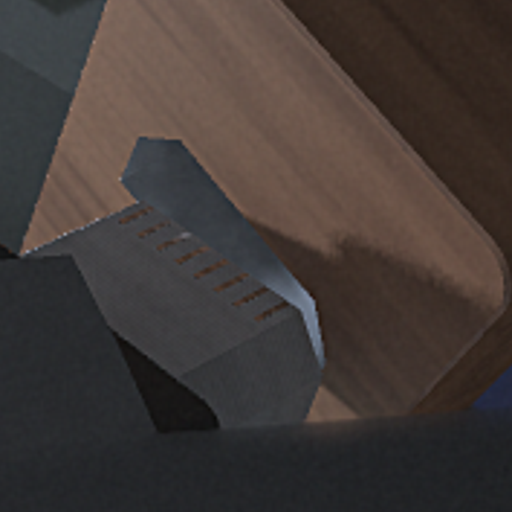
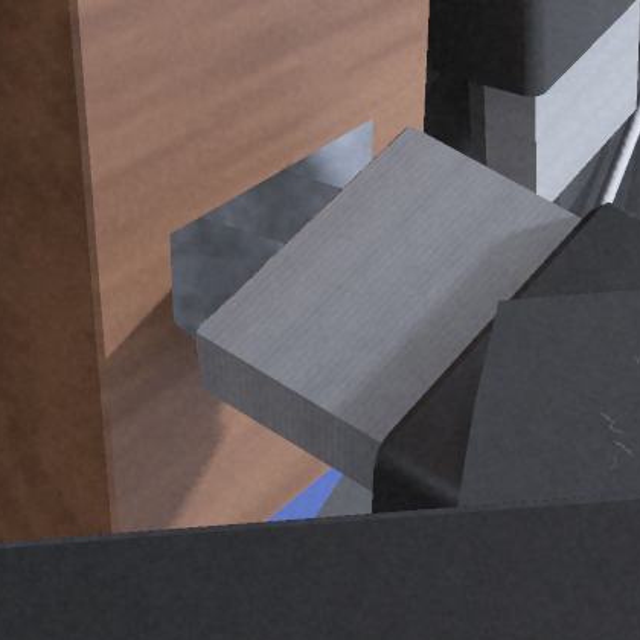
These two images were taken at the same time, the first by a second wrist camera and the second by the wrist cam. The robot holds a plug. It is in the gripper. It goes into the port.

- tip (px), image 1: [207, 300]
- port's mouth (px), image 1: [225, 254]
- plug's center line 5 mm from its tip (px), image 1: [162, 323]
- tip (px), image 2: [305, 270]
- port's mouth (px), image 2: [279, 240]
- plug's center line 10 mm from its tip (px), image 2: [429, 341]
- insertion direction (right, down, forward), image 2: [-0.88, -0.33, 0.35]
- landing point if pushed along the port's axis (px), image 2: [258, 254]
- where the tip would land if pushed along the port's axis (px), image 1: [245, 278]
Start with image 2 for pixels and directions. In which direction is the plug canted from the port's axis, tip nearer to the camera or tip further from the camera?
nearer
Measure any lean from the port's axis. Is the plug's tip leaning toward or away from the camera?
It's leaning toward the camera.
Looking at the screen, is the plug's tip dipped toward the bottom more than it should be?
No
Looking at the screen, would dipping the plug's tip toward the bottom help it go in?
Yes
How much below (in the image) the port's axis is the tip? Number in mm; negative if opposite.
1.3
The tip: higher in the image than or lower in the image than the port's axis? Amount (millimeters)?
1.3 mm lower
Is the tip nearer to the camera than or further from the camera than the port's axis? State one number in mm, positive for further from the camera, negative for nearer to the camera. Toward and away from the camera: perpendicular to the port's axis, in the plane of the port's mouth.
-2.1
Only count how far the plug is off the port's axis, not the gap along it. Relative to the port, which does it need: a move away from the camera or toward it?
away
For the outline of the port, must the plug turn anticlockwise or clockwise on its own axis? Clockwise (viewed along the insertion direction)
clockwise
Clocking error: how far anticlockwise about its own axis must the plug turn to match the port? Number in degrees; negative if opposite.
-17.7
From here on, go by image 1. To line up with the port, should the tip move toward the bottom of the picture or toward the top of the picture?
up
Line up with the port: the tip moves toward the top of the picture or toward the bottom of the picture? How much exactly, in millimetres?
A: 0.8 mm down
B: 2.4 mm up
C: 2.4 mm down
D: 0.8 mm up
B
